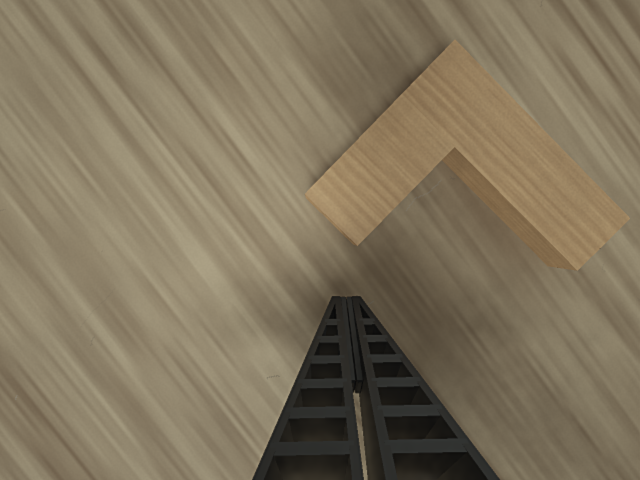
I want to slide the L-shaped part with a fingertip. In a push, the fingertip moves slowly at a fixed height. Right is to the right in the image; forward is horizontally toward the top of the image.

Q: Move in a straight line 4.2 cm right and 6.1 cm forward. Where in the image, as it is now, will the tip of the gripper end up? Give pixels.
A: (457, 141)

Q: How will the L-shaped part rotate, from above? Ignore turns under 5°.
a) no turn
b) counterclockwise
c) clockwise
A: c

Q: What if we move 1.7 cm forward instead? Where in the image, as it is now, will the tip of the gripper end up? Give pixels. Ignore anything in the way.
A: (345, 259)
